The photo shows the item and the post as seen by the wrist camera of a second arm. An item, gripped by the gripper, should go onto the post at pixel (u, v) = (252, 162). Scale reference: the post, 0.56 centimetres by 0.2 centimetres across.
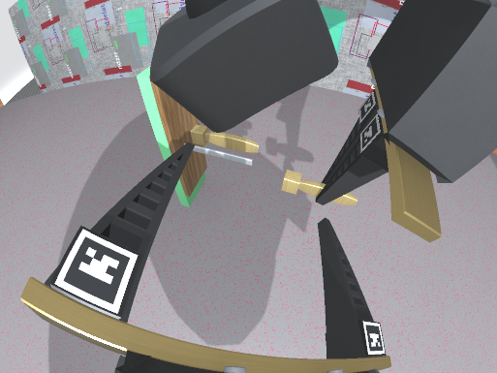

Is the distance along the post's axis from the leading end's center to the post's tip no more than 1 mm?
No
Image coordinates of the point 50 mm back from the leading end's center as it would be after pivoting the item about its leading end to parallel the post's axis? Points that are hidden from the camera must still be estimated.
(350, 200)
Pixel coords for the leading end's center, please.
(283, 179)
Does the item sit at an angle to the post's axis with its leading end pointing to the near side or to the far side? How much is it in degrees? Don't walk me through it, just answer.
0 degrees
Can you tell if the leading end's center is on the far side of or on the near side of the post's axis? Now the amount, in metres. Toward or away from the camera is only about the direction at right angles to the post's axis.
Hard to tell from this view: probably between 0.007 m to the near side and 0.009 m to the far side. I'd look again from closer, or from another side.
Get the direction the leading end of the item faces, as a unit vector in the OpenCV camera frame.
[-0.95, -0.29, 0.14]
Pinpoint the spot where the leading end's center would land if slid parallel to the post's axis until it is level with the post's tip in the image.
(250, 170)
